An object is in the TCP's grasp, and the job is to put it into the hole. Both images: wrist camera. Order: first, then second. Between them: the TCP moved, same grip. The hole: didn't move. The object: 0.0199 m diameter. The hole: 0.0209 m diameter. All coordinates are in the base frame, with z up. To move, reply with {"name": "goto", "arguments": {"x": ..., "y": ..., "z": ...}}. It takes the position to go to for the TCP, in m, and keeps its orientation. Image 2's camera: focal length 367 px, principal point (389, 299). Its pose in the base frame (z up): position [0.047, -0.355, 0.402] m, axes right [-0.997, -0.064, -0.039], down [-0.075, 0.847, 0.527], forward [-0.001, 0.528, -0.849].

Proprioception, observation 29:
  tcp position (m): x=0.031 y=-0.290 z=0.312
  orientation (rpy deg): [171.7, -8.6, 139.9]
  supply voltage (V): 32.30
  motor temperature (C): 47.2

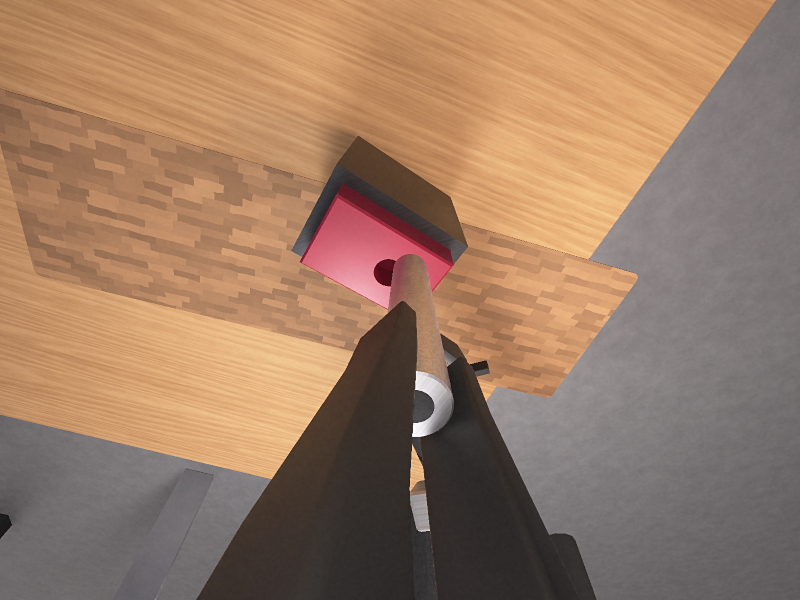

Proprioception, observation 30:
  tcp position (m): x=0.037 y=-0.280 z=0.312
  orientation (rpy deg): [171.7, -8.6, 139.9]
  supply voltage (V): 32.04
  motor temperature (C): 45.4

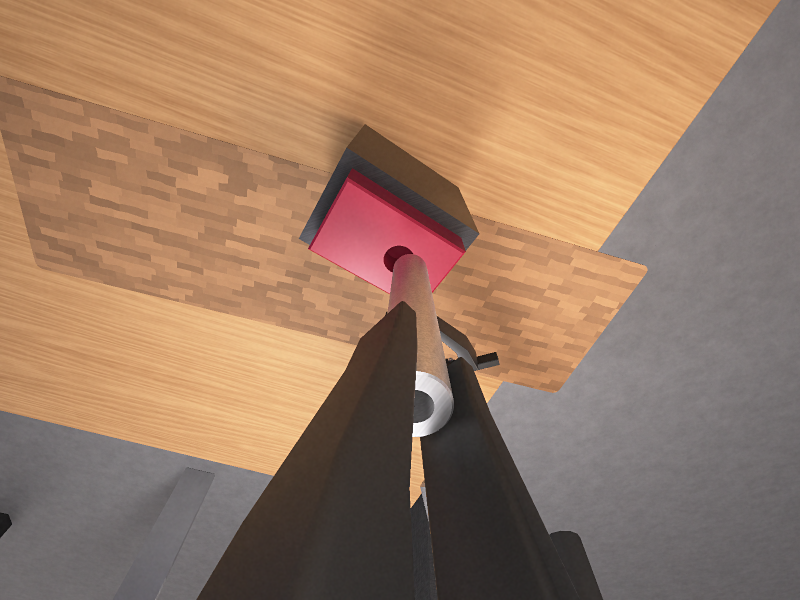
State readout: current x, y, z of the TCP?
x=0.037 y=-0.280 z=0.312

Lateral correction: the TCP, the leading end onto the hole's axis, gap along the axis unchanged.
{"name": "goto", "arguments": {"x": 0.043, "y": -0.272, "z": 0.312}}

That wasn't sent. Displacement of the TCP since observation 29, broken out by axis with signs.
x=0.006 y=0.010 z=0.000
